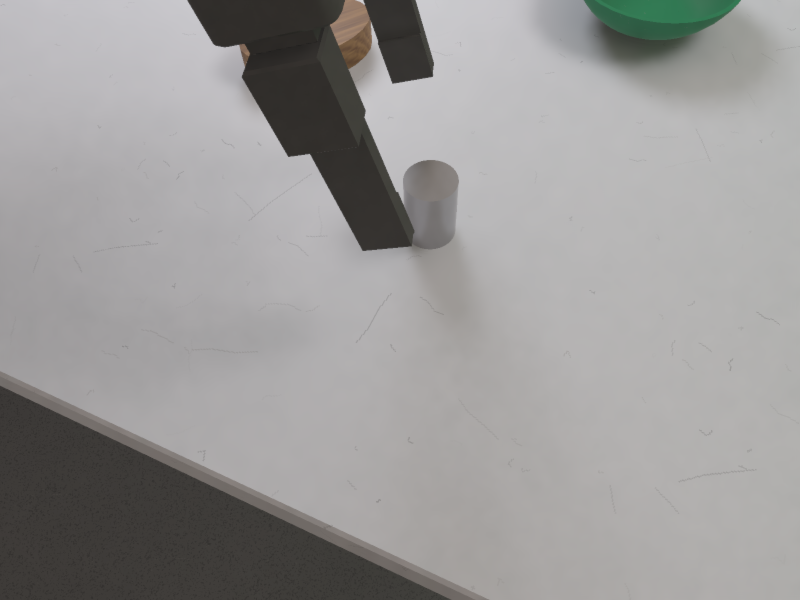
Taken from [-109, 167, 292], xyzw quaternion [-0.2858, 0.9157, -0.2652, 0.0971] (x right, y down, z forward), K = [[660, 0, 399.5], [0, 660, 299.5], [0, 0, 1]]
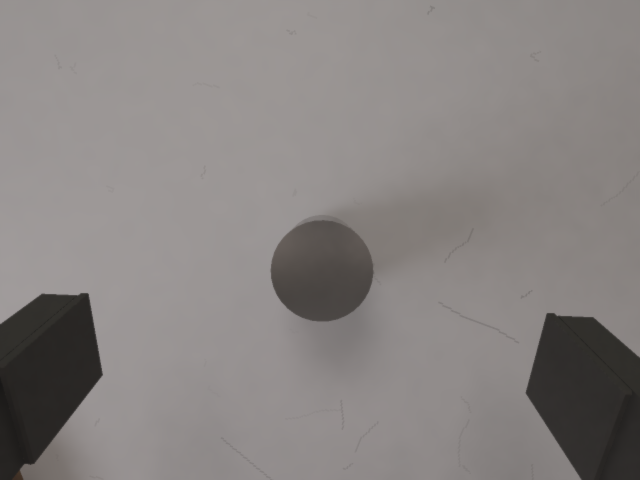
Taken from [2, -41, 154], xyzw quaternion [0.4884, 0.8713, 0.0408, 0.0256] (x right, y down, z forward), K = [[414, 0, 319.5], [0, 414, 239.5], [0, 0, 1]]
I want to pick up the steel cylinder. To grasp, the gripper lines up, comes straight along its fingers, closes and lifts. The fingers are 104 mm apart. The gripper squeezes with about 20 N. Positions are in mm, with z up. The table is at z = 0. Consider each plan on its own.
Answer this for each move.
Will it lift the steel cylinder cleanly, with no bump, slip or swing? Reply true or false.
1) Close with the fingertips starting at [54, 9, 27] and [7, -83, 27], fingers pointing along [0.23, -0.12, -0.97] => true
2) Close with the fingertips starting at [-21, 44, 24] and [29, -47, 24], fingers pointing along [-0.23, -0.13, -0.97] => true
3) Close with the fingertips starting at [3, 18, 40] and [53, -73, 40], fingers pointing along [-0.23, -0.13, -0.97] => false
